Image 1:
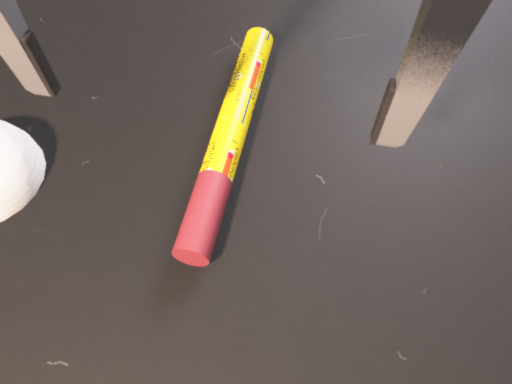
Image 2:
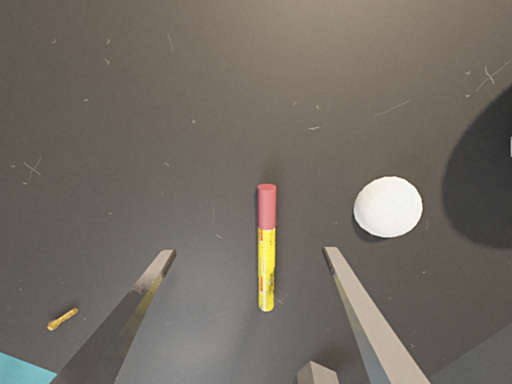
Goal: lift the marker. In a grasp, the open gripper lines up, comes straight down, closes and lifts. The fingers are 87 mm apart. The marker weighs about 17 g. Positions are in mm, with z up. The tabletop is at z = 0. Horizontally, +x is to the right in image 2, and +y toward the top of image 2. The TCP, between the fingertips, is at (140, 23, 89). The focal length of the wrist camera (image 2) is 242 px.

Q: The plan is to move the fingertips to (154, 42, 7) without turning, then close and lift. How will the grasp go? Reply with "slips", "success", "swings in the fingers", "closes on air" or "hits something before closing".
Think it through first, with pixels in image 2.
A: Open fingertips: (219, 178) and (318, 175)
Their height above the table: 7 mm
Way in: clear.
Between the pads: nothing. They close 7 mm to the side of it.
Answer: closes on air
